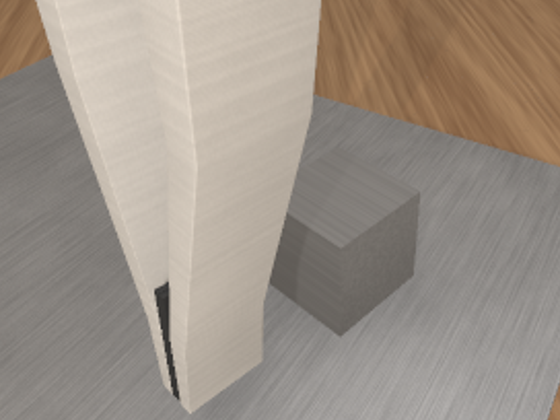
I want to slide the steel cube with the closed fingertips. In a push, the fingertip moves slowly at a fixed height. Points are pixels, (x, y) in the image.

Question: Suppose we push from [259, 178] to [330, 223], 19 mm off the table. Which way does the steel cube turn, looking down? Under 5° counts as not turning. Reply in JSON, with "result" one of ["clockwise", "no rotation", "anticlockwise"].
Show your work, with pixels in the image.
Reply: In the image, it goes mostly right.
The center of mass is at [339, 236]. Projected to the push's height, it's at [339, 230].
The push's line passes through the center of mass.
Pushing right, through the center of mass, slides it with almost no turn.
Answer: {"result": "no rotation"}
